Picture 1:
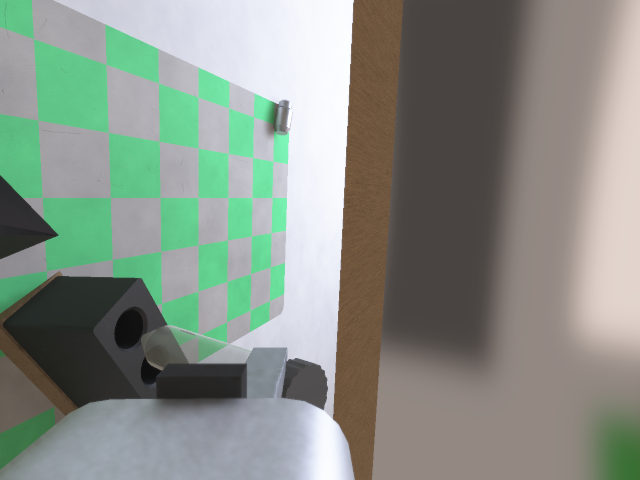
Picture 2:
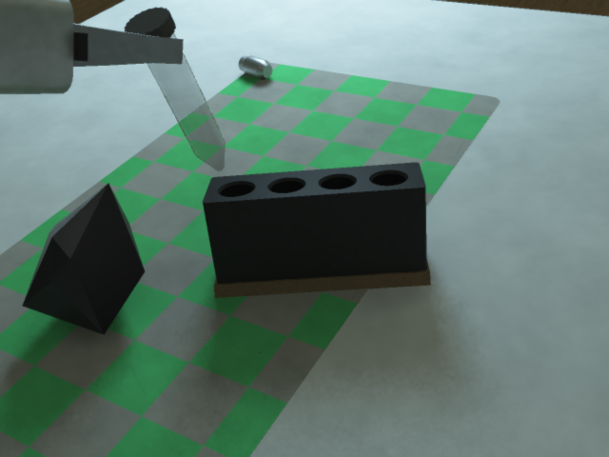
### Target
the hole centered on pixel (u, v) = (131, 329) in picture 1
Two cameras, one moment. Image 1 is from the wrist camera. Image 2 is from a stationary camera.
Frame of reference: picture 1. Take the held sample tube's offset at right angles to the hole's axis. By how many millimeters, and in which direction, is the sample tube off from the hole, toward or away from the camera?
13 mm toward the camera

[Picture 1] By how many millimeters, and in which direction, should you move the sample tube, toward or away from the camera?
13 mm away from the camera

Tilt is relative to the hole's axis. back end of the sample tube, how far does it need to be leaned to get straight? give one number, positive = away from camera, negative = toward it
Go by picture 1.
+20°

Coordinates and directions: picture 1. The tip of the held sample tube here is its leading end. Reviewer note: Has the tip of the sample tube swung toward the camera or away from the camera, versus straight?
The tip has swung 20° away from the camera.

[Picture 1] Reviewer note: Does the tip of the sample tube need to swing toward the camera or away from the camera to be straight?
The tip needs to swing 20° toward the camera.

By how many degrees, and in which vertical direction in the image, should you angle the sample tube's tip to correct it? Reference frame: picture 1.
9° down

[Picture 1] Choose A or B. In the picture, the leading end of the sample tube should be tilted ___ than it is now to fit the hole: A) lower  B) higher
A

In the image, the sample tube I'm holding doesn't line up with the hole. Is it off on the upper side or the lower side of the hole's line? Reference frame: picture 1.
lower

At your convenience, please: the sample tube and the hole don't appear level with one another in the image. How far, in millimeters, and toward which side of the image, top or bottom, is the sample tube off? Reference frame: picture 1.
Toward the bottom, 5 mm

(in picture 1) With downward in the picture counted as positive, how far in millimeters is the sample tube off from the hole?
+5 mm
